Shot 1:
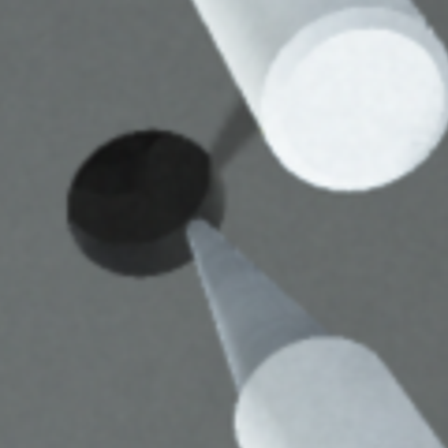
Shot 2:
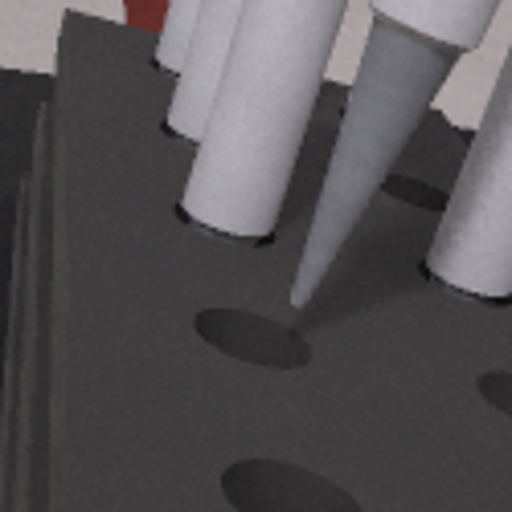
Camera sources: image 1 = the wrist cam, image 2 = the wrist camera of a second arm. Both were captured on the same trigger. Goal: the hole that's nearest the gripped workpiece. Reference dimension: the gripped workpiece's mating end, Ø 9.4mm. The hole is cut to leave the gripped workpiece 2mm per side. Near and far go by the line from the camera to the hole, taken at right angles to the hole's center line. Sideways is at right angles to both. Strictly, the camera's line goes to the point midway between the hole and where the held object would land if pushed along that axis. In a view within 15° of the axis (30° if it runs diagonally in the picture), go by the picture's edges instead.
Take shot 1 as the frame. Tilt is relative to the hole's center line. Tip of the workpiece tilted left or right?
Left
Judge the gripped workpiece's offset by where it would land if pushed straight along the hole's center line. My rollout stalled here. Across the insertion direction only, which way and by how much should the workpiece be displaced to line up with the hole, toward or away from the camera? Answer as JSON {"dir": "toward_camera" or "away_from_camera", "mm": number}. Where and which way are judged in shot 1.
{"dir": "toward_camera", "mm": 1.5}
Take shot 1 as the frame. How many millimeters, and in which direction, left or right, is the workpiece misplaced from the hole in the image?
3.0 mm, right
